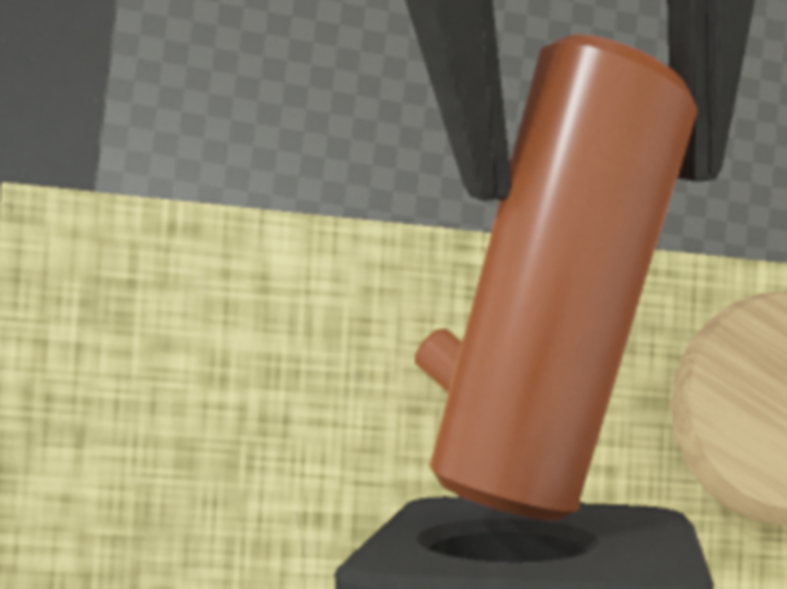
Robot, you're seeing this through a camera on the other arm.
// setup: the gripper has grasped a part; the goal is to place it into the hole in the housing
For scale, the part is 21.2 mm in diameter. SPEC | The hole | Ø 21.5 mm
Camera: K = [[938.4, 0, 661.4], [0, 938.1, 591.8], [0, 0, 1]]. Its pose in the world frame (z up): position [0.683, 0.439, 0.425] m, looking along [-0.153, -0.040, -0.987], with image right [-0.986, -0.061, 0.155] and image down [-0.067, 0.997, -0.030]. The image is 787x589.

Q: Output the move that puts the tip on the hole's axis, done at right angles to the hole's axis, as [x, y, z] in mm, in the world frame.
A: [-1.3, 1.1, 3.3]
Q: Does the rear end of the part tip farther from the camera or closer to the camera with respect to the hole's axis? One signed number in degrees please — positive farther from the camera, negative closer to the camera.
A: 4
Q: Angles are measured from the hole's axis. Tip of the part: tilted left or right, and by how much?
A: Left by 15°
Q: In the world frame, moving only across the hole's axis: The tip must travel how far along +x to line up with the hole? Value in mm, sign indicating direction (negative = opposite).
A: -1
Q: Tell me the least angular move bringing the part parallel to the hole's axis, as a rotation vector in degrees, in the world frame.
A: [-4, 5, 14]
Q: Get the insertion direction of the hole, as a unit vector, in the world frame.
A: [-0.05, 0.95, -0.32]
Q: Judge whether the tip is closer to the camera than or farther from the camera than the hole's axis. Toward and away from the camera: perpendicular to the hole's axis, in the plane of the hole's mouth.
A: farther
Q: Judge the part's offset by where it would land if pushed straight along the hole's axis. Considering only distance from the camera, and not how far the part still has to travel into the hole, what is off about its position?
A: It is too far from the camera
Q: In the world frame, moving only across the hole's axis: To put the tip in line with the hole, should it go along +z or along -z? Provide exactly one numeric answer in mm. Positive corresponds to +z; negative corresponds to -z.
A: 3
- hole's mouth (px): [509, 538]
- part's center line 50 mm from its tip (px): [604, 133]
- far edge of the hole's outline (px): [509, 521]
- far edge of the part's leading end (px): [500, 492]
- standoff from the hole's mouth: 4 mm
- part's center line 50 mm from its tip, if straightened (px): [503, 104]
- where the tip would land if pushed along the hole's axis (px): [500, 532]
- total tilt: 15°
